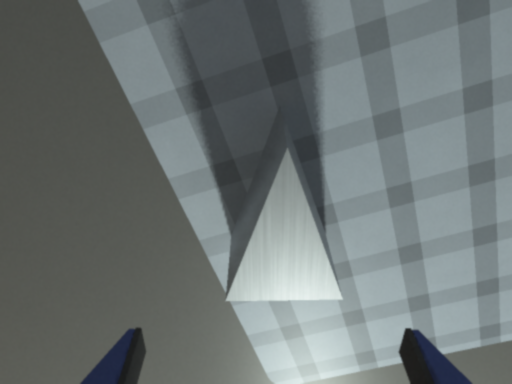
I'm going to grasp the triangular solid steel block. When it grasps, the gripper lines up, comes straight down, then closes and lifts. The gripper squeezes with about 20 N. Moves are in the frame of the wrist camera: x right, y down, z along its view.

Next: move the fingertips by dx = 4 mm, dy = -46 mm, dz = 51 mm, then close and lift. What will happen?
It's held firmly, and lifts cleanly.

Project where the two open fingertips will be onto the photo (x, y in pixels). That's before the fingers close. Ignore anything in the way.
(182, 203) and (369, 203)

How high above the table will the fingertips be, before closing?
5 mm
